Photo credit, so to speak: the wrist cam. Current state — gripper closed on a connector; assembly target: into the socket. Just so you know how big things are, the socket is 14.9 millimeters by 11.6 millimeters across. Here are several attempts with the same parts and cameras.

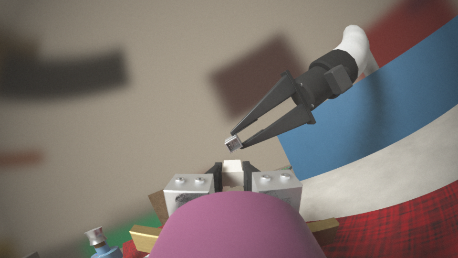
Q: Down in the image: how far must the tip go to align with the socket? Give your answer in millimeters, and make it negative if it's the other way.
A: -3
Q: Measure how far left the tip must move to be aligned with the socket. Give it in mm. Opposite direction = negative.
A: -2
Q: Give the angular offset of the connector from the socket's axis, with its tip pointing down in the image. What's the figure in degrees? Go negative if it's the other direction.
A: 0

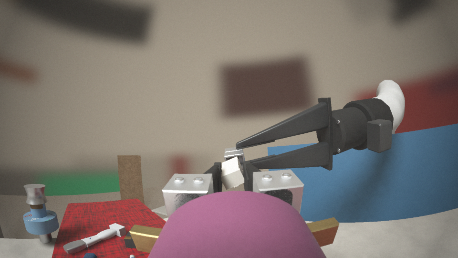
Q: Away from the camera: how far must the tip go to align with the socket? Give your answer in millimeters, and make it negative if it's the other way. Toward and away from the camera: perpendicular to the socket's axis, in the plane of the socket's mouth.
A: 0
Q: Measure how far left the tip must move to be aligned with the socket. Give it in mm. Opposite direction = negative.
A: -3
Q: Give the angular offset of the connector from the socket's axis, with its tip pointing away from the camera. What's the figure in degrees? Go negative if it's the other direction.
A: -2

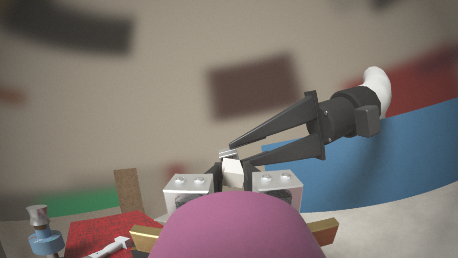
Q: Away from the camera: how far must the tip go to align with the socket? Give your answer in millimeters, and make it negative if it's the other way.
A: 2
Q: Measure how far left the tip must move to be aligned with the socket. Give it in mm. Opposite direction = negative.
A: 0
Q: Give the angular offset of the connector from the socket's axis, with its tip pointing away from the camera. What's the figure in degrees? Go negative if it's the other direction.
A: -4

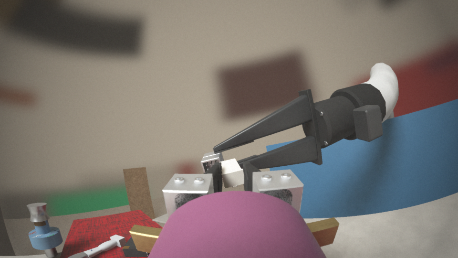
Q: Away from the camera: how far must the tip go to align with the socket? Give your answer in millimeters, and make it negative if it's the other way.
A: 5
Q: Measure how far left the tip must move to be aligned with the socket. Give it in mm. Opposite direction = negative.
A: 14
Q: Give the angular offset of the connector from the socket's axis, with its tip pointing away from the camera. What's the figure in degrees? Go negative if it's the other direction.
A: 1
